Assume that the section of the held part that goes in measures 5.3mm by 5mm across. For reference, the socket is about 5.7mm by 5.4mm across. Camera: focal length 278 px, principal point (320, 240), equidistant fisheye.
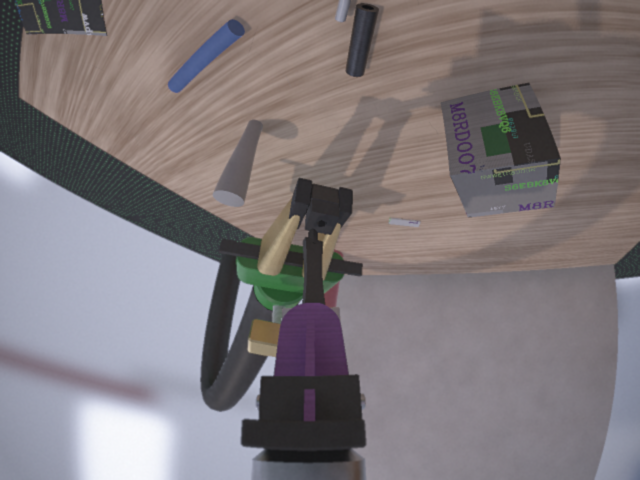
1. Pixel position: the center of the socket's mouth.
(321, 223)
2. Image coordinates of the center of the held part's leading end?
(312, 230)
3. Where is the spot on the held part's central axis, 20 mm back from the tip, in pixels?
(313, 259)
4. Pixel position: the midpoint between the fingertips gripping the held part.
(311, 313)
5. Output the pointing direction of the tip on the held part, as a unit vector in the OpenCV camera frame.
[-0.02, -0.75, 0.66]
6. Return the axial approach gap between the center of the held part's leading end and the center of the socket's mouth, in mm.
3
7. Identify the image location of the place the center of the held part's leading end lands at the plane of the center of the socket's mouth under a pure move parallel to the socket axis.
(313, 226)
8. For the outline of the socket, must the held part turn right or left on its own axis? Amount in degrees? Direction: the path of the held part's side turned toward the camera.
Hard to tell from this view: probably between 20° left and 16° right. I'd look again from closer, or from another side.
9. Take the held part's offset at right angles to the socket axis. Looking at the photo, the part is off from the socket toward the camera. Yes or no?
No
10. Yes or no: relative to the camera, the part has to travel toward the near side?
Yes
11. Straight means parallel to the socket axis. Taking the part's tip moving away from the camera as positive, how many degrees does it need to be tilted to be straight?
-3°
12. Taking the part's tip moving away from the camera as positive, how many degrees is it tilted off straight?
3°
